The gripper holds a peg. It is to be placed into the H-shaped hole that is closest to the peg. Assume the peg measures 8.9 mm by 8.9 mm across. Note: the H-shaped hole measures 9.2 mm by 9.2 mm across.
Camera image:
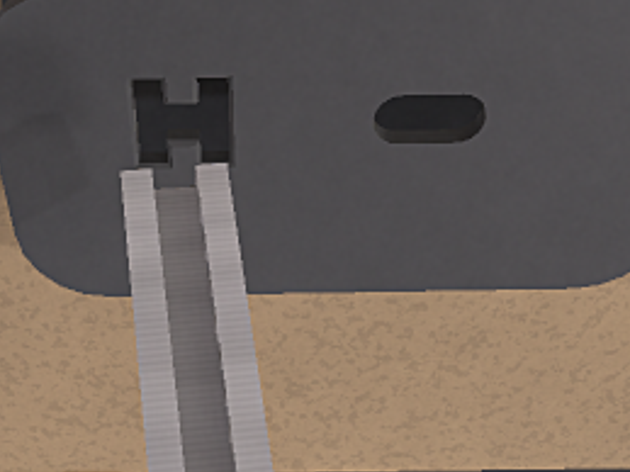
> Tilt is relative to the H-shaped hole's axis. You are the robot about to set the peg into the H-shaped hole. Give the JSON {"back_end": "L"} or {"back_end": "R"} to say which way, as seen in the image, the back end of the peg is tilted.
{"back_end": "R"}

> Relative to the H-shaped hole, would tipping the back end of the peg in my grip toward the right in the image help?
No

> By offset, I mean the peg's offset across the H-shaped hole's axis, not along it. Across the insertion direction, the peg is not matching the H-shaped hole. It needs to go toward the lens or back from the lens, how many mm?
Back from the lens, 2 mm.

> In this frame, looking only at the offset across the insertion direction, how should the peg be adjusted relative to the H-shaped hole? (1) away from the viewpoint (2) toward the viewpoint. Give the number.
1

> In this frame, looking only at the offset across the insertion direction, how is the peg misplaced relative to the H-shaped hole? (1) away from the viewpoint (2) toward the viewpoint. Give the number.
2

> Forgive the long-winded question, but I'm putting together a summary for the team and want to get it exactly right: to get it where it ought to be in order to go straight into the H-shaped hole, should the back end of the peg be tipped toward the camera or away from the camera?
Toward
